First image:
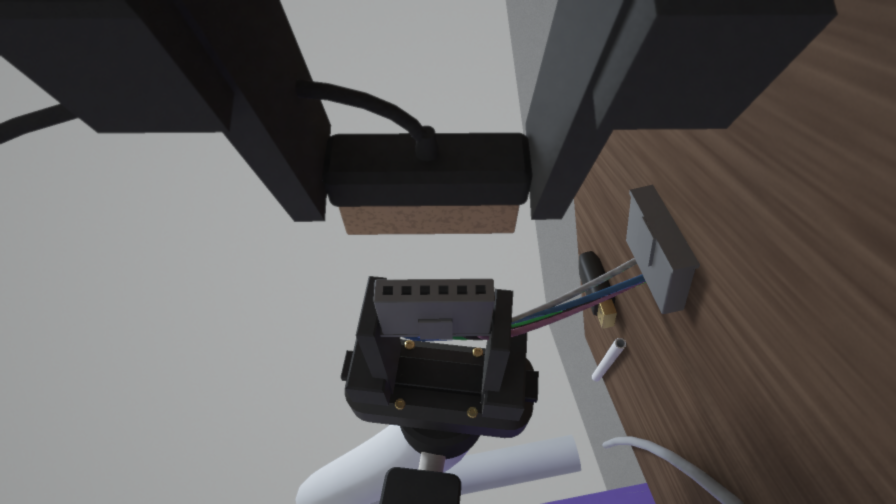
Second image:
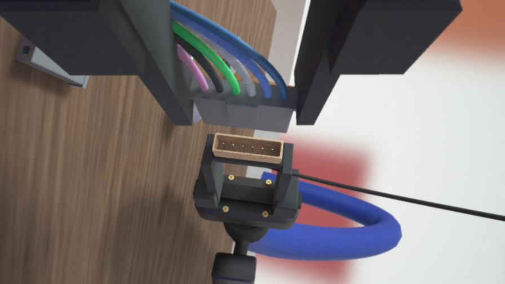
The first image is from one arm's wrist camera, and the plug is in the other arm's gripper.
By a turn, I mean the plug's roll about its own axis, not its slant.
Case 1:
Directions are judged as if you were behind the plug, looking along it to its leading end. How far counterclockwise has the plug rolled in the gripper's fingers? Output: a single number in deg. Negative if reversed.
-7
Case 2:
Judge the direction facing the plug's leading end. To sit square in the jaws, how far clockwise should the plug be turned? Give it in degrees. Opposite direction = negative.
7
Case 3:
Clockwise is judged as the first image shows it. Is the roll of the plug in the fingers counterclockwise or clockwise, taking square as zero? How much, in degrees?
Counterclockwise, 7°
